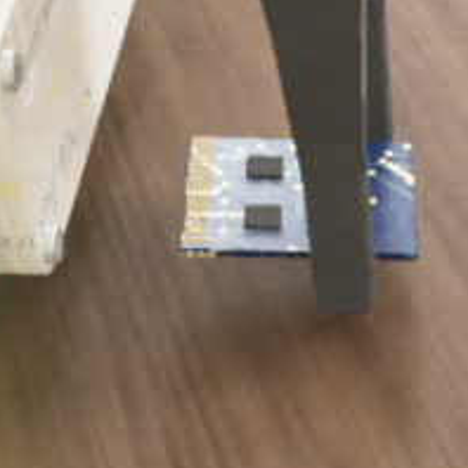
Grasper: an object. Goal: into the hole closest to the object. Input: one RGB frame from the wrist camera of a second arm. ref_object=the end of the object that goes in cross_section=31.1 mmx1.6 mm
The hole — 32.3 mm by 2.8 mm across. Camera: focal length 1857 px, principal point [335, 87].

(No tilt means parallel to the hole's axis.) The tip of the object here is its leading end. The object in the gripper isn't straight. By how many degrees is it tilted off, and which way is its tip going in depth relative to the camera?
8.9°, tip toward the camera
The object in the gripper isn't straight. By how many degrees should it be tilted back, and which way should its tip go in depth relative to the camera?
8.9°, tip away from the camera
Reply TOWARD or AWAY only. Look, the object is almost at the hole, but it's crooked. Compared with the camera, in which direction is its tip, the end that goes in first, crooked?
TOWARD
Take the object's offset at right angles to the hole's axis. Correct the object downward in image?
No
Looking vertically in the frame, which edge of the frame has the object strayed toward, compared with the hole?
The bottom edge
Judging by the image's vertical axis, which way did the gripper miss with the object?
Down
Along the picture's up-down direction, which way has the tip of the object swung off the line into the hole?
Upward
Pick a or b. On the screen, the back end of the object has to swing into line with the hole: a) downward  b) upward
b
